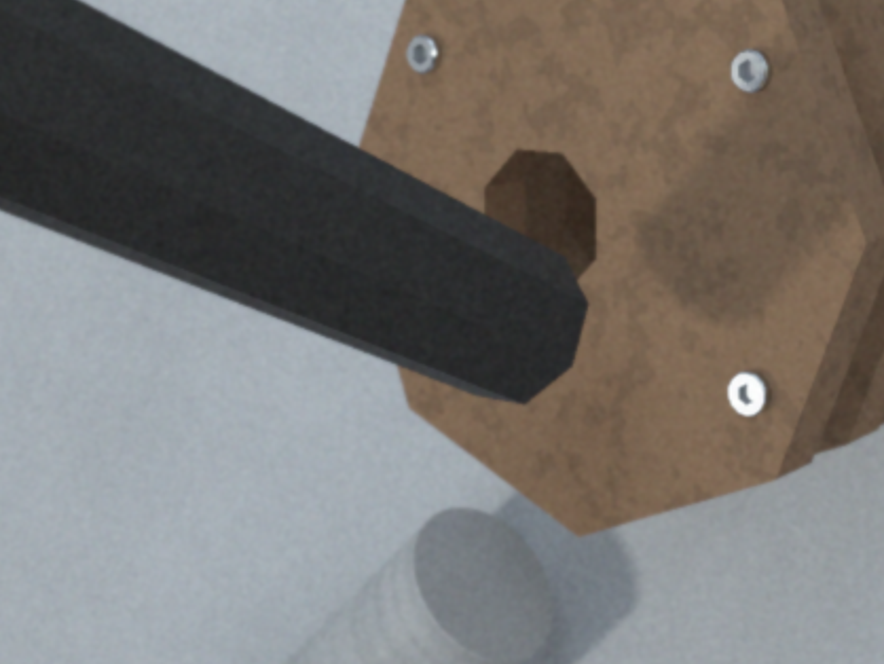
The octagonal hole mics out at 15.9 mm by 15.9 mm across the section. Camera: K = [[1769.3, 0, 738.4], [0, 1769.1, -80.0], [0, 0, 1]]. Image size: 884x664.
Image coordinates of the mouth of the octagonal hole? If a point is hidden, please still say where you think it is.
(538,222)
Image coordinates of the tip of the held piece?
(520,325)
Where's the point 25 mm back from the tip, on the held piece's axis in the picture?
(364,254)
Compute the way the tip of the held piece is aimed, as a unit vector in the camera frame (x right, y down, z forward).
[0.46, 0.43, 0.77]
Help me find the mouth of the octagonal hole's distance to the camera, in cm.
20.1 cm
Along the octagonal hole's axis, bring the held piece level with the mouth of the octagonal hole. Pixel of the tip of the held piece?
(618,298)
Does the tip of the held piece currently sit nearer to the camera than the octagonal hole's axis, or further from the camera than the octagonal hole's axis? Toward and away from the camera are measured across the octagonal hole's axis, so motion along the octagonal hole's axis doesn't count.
nearer
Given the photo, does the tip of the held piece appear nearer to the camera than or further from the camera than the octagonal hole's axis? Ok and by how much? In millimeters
8.5 mm nearer
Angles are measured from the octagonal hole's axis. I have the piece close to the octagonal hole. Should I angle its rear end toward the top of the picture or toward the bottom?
Bottom
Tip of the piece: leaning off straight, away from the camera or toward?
Away
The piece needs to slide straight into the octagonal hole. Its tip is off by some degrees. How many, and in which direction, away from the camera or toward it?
9 degrees, away from the camera.
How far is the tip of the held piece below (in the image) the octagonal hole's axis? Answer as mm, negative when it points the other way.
10.0
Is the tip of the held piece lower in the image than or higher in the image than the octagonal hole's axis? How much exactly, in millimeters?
10.0 mm lower
